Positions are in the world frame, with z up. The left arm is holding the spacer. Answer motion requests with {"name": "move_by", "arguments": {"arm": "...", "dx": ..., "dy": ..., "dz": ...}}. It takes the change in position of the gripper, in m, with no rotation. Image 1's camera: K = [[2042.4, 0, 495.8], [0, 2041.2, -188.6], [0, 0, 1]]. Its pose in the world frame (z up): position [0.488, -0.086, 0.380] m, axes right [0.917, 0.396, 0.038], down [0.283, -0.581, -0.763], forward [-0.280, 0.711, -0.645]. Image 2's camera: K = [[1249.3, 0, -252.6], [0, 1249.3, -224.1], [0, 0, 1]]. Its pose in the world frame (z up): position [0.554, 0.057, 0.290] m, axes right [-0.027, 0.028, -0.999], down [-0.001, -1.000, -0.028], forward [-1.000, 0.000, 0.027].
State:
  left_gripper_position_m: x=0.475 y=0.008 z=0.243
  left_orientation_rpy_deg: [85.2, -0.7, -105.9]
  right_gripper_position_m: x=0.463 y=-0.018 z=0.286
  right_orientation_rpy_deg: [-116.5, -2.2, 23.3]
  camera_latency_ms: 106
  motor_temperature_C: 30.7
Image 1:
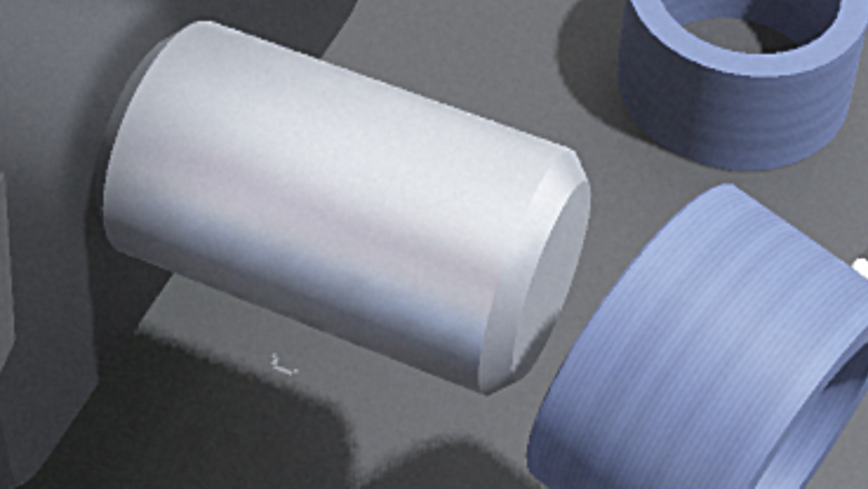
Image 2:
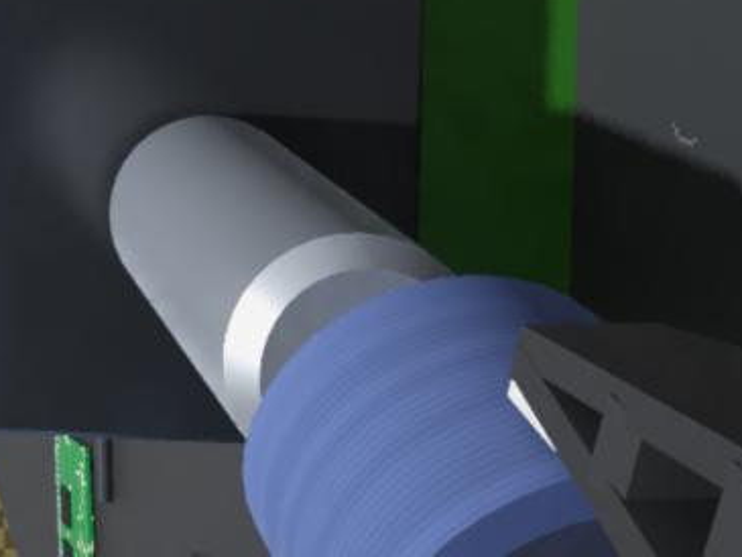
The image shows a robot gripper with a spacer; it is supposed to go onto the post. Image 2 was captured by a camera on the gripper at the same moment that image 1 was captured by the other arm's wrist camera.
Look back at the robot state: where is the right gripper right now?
x=0.463 y=-0.018 z=0.286
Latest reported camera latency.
106 ms
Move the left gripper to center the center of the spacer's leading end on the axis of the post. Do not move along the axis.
{"name": "move_by", "arguments": {"arm": "left", "dx": 0.000, "dy": 0.001, "dz": 0.001}}
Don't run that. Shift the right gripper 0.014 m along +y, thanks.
{"name": "move_by", "arguments": {"arm": "right", "dx": 0.000, "dy": 0.014, "dz": 0.000}}
